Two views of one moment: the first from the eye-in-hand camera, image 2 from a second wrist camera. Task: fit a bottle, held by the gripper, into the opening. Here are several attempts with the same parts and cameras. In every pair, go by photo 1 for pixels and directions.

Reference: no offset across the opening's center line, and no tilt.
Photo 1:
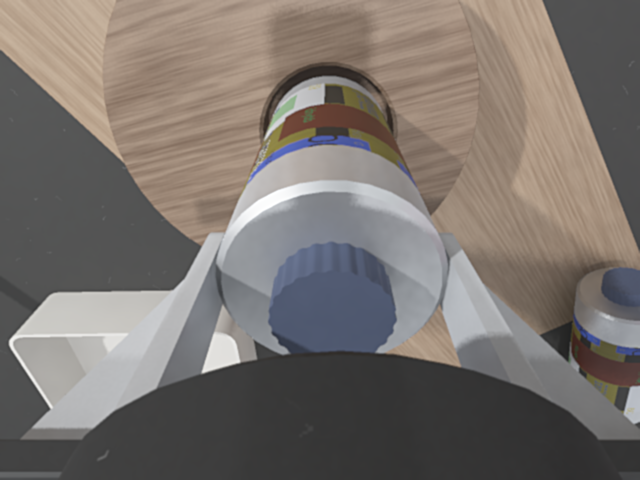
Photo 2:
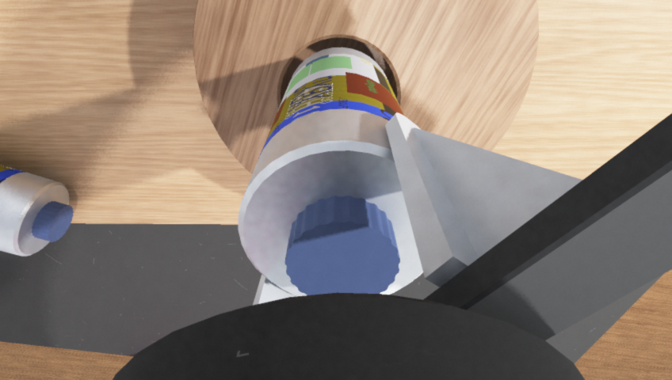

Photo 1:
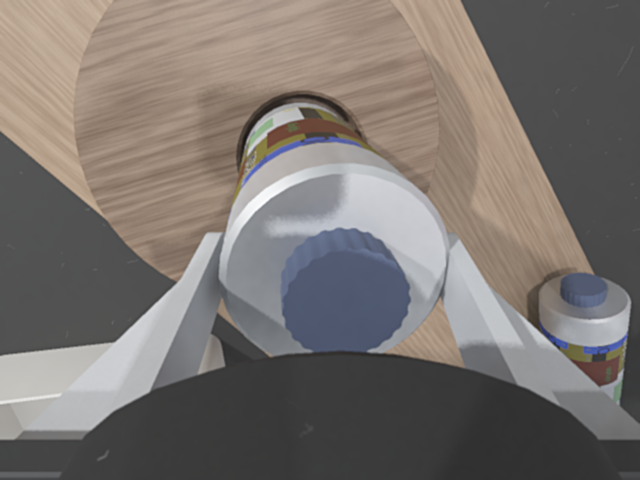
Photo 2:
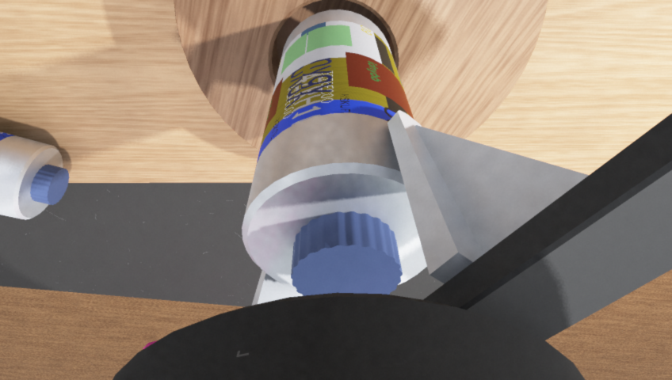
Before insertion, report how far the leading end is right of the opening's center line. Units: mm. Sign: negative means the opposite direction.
-1.7
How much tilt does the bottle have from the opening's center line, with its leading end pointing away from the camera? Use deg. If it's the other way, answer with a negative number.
0
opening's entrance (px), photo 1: (304,161)
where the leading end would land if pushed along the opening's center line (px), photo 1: (300,160)
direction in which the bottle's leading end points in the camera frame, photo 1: [-0.14, -0.42, 0.90]

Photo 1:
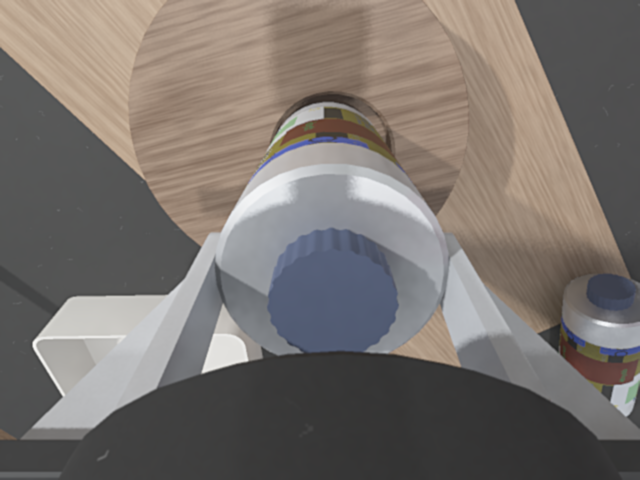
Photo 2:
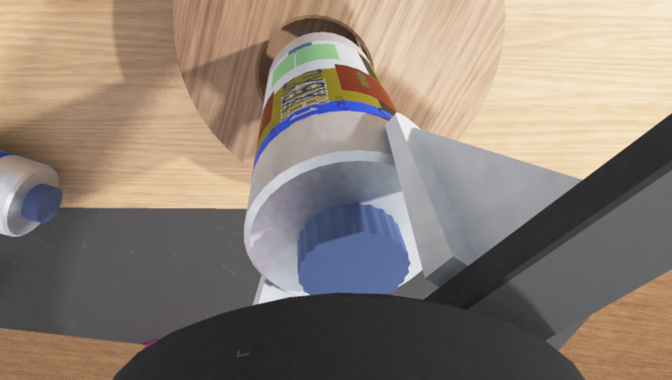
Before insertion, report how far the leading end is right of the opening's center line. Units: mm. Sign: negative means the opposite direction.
-2.9
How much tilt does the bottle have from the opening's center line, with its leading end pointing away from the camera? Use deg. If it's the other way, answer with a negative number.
7
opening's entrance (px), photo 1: (332,156)
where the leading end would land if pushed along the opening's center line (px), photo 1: (327,151)
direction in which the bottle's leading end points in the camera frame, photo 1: [0.00, -0.43, 0.90]

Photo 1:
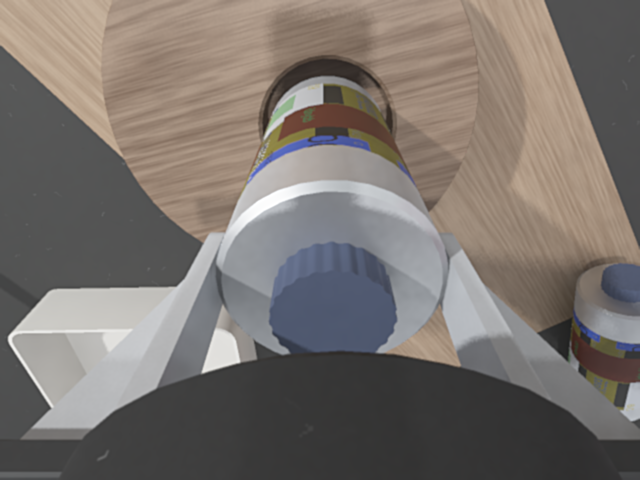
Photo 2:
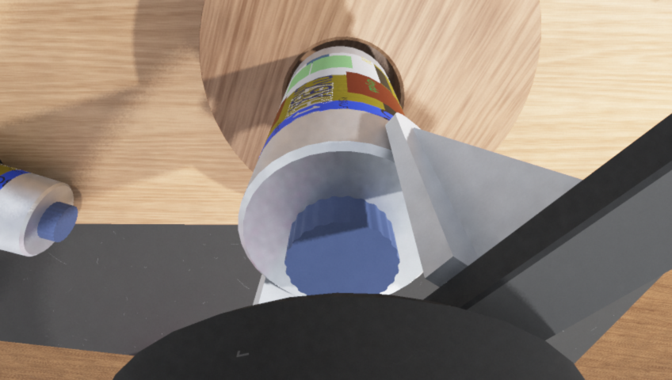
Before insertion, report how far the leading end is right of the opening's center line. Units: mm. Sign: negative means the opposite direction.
-0.3
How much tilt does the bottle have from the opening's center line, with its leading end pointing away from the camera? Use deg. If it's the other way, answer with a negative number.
0
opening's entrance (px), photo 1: (327,130)
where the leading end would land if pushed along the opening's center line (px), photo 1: (327,135)
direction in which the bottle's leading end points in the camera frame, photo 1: [-0.01, -0.54, 0.84]
